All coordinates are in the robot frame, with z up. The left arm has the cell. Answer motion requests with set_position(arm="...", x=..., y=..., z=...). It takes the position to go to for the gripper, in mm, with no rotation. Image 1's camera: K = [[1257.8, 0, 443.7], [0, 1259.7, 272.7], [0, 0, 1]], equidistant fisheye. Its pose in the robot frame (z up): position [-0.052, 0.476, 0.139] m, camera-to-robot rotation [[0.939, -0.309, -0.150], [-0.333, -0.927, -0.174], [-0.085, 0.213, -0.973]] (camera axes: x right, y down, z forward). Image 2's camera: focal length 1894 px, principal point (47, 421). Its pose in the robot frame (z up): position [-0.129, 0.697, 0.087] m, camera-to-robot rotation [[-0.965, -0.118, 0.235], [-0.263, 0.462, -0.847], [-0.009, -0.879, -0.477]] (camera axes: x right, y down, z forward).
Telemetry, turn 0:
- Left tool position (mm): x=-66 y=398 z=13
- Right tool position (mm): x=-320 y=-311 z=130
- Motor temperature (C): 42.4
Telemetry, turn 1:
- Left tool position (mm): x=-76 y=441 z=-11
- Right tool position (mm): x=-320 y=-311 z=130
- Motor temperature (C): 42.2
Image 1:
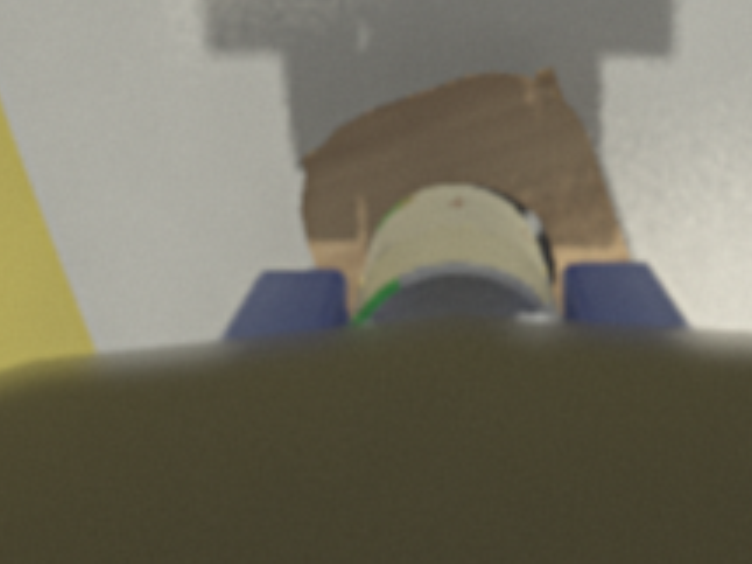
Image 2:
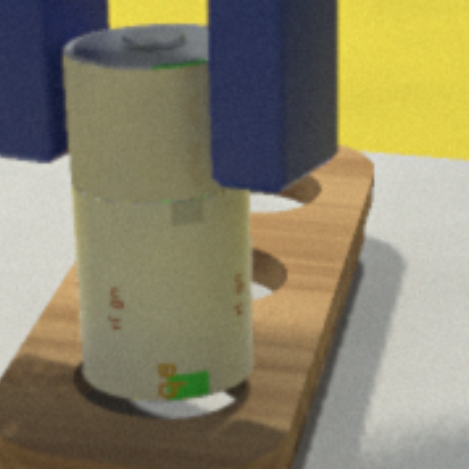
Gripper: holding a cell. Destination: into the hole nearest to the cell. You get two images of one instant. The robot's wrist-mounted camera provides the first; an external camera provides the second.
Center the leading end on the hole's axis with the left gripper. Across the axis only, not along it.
set_position(arm="left", x=-74, y=440, z=-11)
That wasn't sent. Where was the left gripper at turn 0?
x=-66 y=398 z=13
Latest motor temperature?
42.2 C
